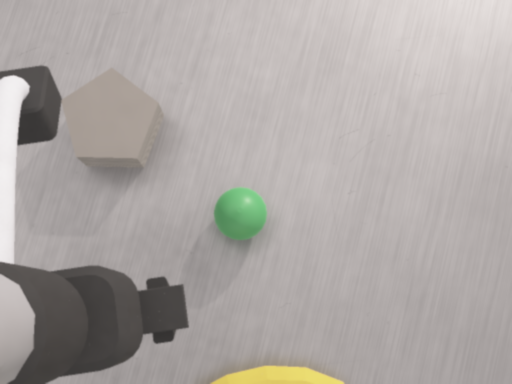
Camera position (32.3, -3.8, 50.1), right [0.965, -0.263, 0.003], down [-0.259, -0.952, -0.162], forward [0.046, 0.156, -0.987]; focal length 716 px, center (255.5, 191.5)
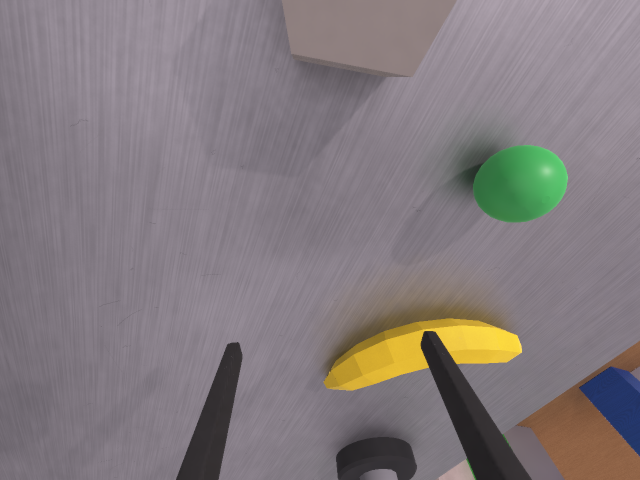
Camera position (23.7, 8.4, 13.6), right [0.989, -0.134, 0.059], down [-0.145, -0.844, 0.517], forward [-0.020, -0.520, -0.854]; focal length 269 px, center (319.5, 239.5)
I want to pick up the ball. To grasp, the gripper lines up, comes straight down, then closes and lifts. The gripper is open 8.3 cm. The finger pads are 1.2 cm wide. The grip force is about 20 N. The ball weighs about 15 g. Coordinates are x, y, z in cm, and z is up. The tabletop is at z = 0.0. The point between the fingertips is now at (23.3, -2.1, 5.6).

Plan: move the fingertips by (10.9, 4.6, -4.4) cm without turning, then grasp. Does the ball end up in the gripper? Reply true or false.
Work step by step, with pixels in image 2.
Open fingertips: (449, 182) and (609, 177)
Their height above the table: 1.2 cm
Way in: clear.
The fingers overlap it by 2.4 cm from their tips.
Width at the pads: 3.5 cm
Once gripped, the pads press on it head-on.
Weight: about 15 g
Center of mass: (516, 185), 0.0 cm horizontally from the middle of where it's gripped
The pads can hold that.
Answer: true

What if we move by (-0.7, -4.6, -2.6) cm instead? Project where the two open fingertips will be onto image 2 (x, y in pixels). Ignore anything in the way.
(259, 361) and (390, 353)

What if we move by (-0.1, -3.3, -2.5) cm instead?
(262, 347) and (400, 339)
